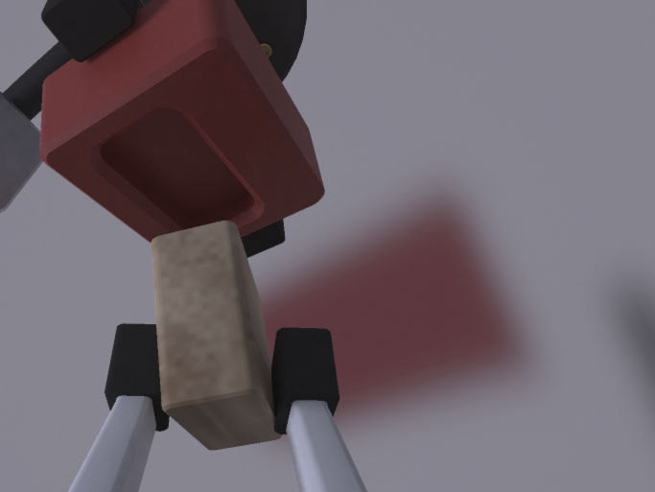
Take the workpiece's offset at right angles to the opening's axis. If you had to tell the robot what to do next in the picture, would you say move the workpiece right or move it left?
I'd say move it left.

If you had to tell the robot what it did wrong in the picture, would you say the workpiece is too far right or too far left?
I'd say it's too far right.

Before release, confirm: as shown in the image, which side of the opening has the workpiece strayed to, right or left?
Right

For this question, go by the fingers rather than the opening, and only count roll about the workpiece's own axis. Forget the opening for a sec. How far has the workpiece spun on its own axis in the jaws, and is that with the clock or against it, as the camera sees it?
13 degrees against the clock

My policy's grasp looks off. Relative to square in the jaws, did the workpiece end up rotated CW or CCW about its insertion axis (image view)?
CCW

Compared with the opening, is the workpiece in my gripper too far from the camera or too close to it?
It's too far from the camera.

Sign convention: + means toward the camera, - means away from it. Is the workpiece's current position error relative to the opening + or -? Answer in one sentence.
The error is -.

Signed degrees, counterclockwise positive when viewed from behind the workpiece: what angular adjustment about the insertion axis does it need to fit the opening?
+18

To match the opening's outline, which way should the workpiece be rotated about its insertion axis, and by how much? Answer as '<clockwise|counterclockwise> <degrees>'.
counterclockwise 18
